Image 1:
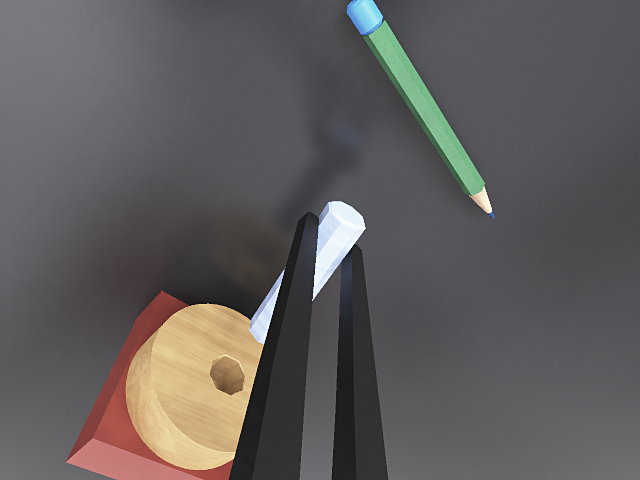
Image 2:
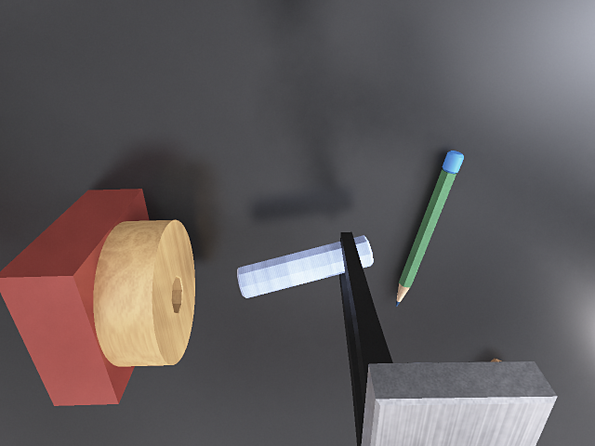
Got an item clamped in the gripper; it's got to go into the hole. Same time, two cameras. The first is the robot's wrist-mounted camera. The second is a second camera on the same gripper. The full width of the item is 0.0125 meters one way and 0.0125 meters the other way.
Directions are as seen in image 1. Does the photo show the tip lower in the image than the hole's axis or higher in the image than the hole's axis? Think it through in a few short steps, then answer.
Tip at (265, 332), hole at (228, 374)
Gap along the axis ≈ 25.6 mm
Pushed straight in, it lands at (226, 363)
Its miss has a component of 9.8 px up in the image
Scale that way ≈ 2.63 px/mm
Offset = 9.8 / 2.63 = 3.7 mm
=> Higher
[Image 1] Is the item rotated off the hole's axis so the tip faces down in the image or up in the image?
Down
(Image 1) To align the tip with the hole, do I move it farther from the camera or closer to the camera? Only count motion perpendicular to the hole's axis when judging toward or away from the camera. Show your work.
Image 1: tip at (265, 332), hole at (228, 374)
Image 2: tip at (240, 283), hole at (177, 294)
Let g be the gap along the axis, d the offset away from image 1's camera, and s the offset downward in image 1
s ≈ -3.7 mm
In image 1 it looks 18.1 mm out along the axis: 0.64 g + 0.76 d + 0.01 s = 18.1
In image 2 it looks 25.1 mm out along the axis: 0.96 g + 0.28 d + 0.03 s = 25.1
Solving: g = 25.6 mm, d = 2.3 mm
=> Closer
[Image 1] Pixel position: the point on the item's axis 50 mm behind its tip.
(338, 227)
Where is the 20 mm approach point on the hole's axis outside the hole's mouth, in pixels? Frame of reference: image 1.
(258, 351)
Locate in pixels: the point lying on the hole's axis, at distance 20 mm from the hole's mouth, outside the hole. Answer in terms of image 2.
(226, 293)
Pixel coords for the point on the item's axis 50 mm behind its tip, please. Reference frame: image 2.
(356, 253)
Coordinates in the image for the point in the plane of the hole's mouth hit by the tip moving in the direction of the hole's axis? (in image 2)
(179, 285)
